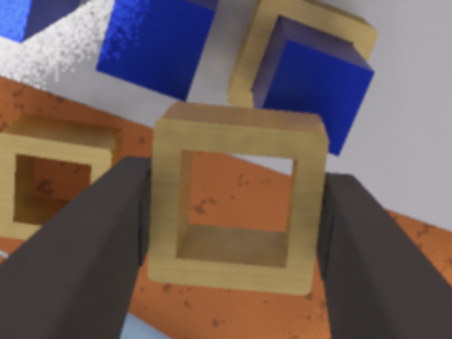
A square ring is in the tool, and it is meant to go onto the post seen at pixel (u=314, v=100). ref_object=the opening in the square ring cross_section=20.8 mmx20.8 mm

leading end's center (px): (241, 181)
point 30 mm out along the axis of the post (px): (329, 139)
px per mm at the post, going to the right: 4.7
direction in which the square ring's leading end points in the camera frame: [0.02, -0.33, 0.95]
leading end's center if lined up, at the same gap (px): (318, 110)
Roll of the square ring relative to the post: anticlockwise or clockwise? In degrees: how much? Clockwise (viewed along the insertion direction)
15° anticlockwise
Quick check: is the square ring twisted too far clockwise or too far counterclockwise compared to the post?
counterclockwise
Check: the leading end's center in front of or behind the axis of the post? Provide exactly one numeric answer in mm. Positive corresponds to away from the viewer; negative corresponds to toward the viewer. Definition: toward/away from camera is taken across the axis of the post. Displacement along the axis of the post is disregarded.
12.3
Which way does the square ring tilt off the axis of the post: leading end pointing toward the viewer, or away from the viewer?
away
